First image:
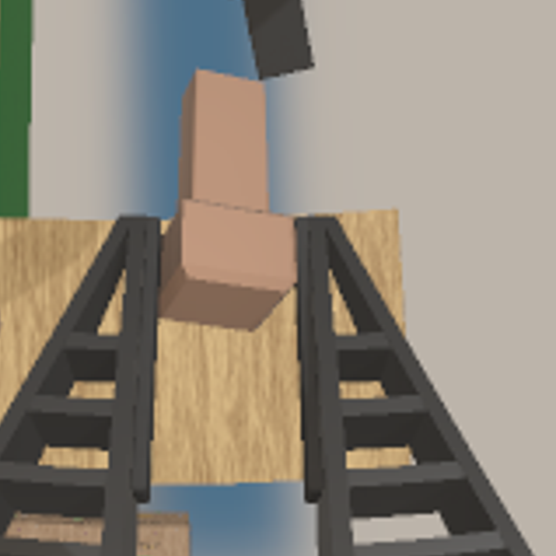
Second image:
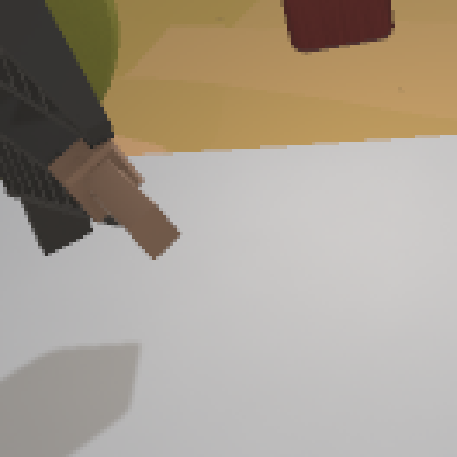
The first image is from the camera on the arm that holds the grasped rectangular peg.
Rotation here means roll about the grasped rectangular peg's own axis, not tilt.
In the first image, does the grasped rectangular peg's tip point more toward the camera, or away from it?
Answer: Away
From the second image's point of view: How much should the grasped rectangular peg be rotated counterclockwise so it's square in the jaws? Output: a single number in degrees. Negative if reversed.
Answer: -18
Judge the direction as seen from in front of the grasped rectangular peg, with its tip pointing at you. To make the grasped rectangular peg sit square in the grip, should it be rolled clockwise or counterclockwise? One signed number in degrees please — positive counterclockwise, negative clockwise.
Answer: -18
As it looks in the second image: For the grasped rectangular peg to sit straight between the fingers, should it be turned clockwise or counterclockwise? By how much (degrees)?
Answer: Clockwise, 18 degrees
